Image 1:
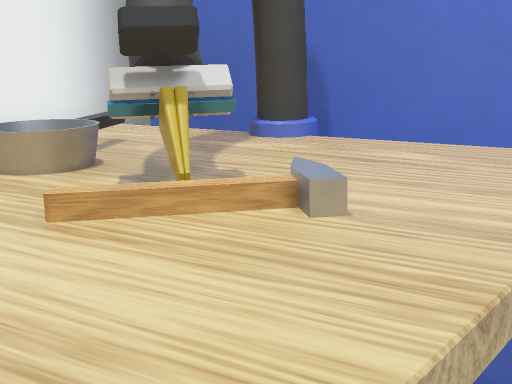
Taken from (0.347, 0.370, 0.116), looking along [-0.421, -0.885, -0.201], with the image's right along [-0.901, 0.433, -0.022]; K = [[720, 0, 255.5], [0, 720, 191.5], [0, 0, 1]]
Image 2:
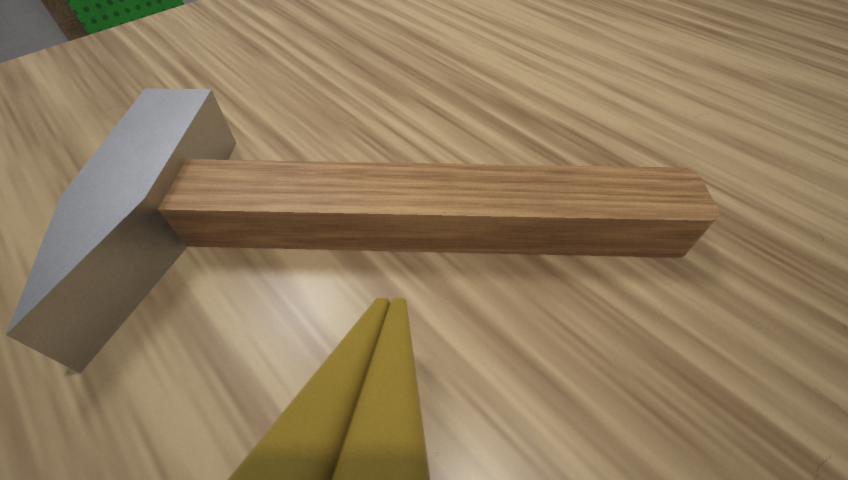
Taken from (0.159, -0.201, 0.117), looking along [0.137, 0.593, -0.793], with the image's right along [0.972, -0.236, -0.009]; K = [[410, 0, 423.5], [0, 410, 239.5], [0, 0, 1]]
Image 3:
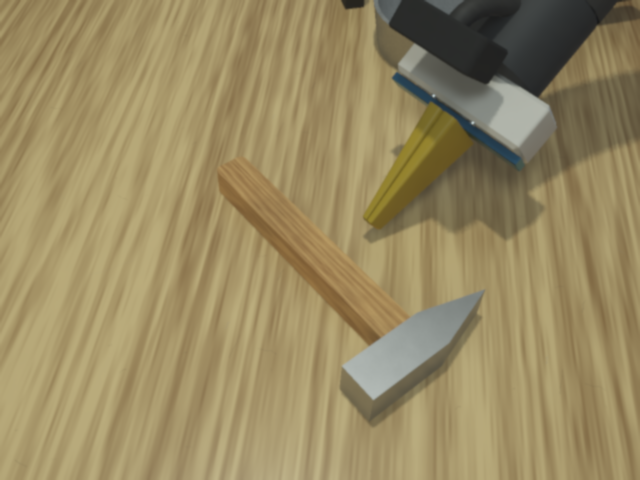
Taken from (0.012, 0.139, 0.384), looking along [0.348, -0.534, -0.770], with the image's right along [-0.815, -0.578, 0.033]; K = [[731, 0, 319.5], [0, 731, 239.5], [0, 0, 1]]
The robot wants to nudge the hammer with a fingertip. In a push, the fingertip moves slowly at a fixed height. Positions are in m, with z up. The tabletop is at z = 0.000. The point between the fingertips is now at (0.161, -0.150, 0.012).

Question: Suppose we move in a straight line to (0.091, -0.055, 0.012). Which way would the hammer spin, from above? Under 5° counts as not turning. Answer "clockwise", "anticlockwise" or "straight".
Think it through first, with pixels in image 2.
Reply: The push goes from (391, 327) to (170, 149).
In image 2, it goes mostly left.
The center of mass is at (178, 190).
The push's line passes above the center of mass.
Pushing left, above the center of mass, turns it counterclockwise.
Answer: anticlockwise

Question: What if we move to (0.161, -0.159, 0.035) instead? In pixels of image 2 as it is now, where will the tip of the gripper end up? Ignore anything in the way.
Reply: (391, 315)
